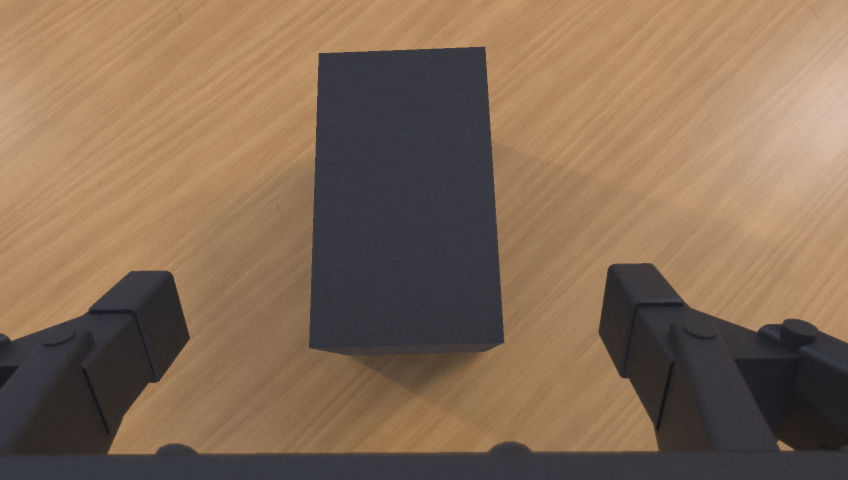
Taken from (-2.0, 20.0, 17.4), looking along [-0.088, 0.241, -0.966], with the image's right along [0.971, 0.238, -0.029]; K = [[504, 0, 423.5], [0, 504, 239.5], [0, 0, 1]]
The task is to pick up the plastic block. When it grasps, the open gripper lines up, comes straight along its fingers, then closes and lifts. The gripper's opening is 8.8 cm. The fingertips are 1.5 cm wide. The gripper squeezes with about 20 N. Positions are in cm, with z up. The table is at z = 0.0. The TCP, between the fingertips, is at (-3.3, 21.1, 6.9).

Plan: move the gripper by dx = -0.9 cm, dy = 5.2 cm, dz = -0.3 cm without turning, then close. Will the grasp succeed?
No

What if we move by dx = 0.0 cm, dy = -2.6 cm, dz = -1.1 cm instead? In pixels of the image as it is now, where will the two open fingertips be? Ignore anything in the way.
(166, 429) and (567, 426)

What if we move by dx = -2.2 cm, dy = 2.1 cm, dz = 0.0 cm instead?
(126, 191) and (518, 184)
